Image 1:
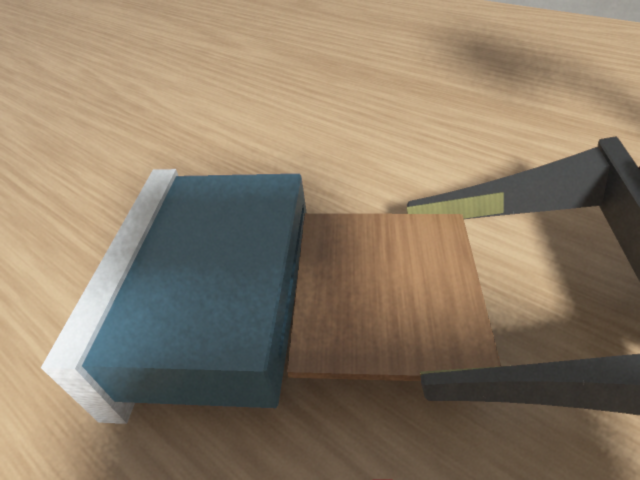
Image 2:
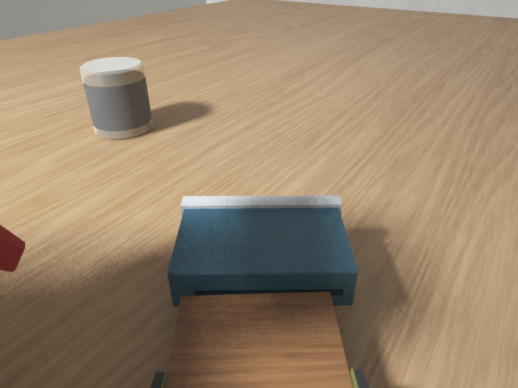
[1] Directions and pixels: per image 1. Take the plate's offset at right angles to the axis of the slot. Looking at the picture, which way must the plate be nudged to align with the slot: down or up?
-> Up

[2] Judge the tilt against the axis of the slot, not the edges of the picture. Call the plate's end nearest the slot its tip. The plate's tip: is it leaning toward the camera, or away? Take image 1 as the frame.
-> toward

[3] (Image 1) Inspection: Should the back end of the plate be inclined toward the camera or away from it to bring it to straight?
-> The back end should be inclined 3° toward the camera.

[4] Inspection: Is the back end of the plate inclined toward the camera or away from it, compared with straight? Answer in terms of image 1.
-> The back end is inclined 3° away from the camera.

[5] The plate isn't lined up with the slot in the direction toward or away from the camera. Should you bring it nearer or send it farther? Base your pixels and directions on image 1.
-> Farther

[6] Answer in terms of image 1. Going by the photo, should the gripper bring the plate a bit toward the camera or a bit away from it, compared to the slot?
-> A bit away from the camera, 4.3 mm.

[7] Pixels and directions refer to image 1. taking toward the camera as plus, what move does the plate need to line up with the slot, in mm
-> -4.3 mm
